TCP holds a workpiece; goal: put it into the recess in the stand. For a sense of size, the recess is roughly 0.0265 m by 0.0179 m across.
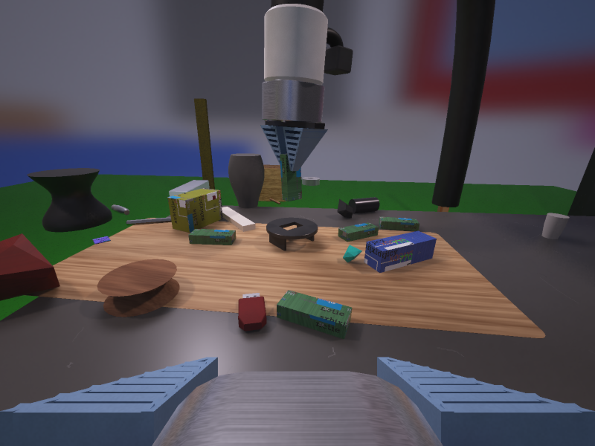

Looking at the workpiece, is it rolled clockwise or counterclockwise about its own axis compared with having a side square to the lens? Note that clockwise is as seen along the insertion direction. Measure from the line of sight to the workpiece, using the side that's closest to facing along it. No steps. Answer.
counterclockwise
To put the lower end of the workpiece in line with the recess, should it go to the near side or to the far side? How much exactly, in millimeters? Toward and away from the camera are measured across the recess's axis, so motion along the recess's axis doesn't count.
Hard to tell from this view: probably between 8.0 mm to the near side and 8.0 mm to the far side. I'd look again from closer, or from another side.
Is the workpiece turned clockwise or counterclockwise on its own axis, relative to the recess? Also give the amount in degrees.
Hard to tell from this view: somewhere between 11° clockwise and 17° counterclockwise. A closer look or another angle would help.
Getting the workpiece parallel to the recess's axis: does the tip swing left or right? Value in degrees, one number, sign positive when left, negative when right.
3
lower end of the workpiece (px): [292, 199]
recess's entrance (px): [291, 225]
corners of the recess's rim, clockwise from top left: [278, 226], [294, 221], [303, 225], [287, 230]
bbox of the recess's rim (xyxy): [278, 221, 303, 230]
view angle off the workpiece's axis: 76°
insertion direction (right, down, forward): [-0.02, 0.94, 0.35]
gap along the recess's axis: 35.9 mm
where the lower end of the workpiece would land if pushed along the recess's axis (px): [291, 226]
